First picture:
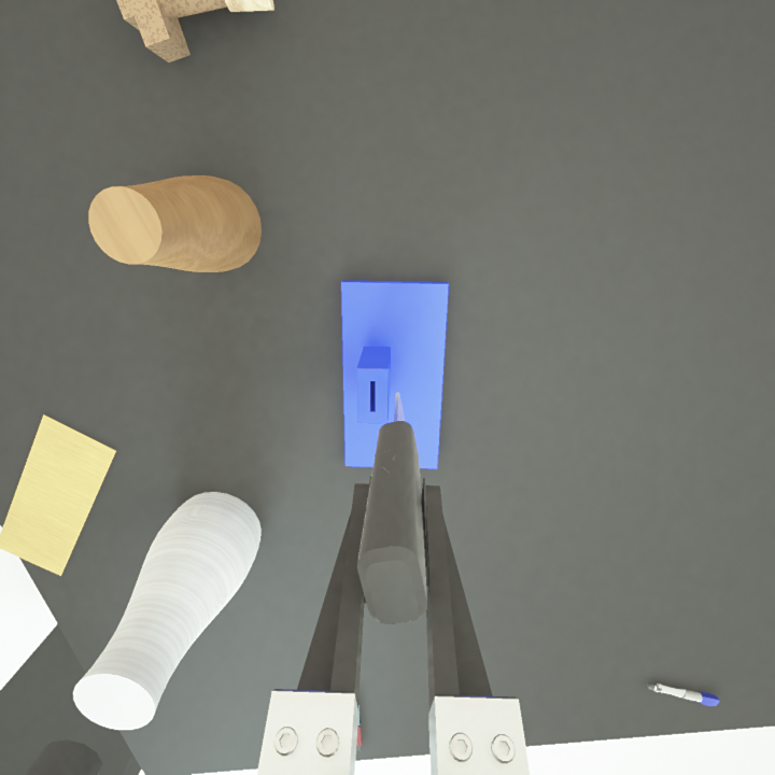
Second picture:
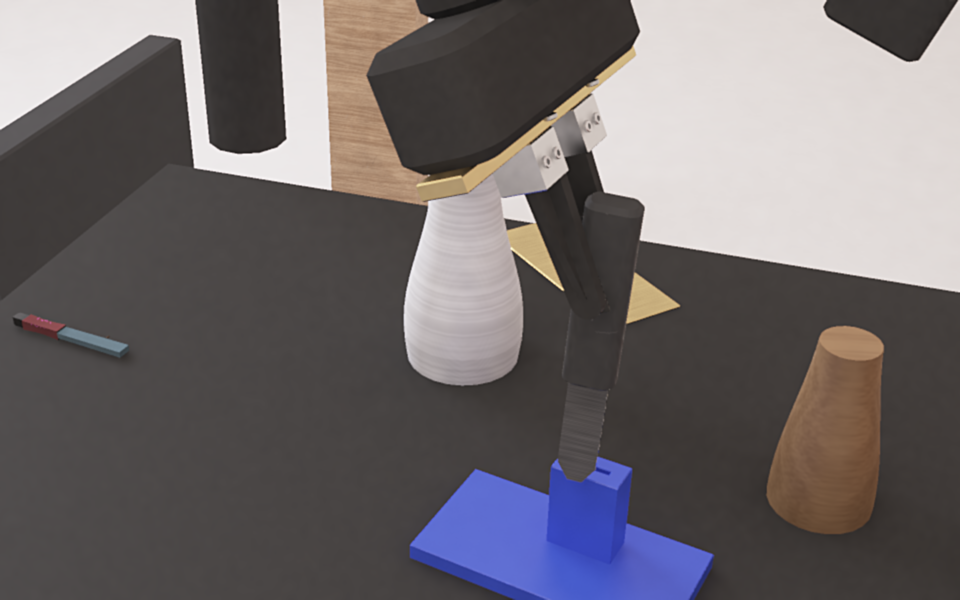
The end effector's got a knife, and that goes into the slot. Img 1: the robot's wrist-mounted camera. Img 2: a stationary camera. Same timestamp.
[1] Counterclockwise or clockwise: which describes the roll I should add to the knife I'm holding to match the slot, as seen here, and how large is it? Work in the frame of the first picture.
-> Clockwise, 12°.
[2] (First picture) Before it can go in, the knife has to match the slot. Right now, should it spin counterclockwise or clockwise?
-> clockwise
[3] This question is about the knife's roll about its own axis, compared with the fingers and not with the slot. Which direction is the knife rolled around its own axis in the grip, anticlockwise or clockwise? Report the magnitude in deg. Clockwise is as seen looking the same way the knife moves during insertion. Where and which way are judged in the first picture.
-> anticlockwise, 12°
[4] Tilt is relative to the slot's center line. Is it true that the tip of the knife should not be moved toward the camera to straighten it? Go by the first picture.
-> No
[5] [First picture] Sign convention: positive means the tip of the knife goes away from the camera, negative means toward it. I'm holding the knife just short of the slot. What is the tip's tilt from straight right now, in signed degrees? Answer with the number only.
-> 3
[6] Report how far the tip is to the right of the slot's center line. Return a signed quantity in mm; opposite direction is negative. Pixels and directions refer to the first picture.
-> +14.1
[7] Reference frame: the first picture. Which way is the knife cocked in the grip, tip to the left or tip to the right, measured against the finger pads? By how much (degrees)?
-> right, 1°
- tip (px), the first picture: (400, 402)
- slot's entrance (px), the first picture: (372, 396)
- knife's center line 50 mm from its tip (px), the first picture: (398, 444)
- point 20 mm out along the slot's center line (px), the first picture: (370, 412)
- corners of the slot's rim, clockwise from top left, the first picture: (370, 381), (375, 381), (375, 411), (370, 411)
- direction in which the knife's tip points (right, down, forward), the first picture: [0.04, -0.30, 0.95]
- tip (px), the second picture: (574, 480)
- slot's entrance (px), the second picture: (591, 467)
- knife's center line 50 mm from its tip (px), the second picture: (589, 379)
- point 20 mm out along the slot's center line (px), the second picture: (595, 428)
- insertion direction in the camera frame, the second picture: [-0.02, 0.85, 0.52]
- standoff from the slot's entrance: 2.4 mm
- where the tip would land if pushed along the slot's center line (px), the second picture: (573, 484)
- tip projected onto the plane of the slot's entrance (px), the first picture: (400, 400)
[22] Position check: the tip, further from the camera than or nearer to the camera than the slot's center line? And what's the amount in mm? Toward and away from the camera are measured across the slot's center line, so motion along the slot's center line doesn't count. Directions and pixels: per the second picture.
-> nearer, 12.4 mm
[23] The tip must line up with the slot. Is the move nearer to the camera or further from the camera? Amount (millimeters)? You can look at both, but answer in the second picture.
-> further, 12.4 mm
